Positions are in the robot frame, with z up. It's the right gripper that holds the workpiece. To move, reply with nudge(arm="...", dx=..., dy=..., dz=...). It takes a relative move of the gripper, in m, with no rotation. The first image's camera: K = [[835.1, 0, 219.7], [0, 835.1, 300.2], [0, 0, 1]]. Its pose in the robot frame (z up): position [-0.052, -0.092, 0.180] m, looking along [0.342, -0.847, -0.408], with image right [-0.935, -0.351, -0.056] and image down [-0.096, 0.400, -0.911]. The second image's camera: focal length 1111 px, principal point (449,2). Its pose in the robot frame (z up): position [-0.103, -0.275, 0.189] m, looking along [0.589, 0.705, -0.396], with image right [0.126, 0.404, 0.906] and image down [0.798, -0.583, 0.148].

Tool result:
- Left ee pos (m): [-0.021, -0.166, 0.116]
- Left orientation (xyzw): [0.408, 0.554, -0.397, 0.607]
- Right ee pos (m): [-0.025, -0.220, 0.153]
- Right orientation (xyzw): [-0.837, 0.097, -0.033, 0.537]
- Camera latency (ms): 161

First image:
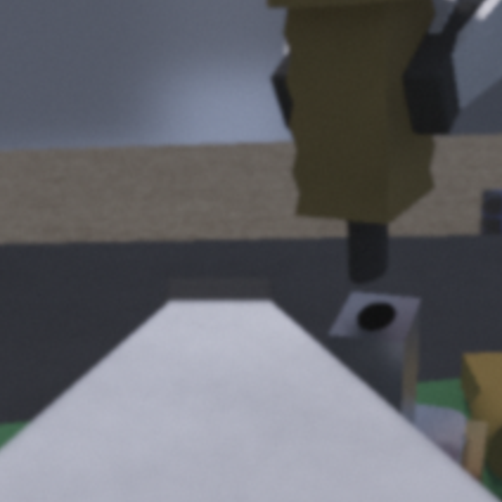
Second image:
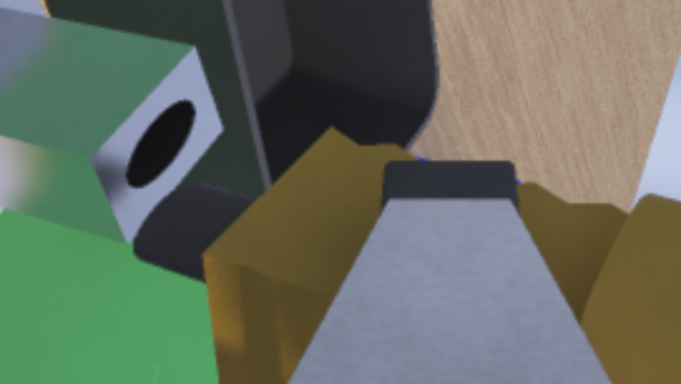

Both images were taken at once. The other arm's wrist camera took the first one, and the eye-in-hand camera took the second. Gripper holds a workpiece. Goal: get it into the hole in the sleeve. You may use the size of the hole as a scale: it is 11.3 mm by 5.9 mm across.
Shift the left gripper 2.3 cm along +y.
nudge(arm="left", dx=0.000, dy=0.023, dz=0.000)
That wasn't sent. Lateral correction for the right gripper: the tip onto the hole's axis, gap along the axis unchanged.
nudge(arm="right", dx=-0.003, dy=0.007, dz=0.000)
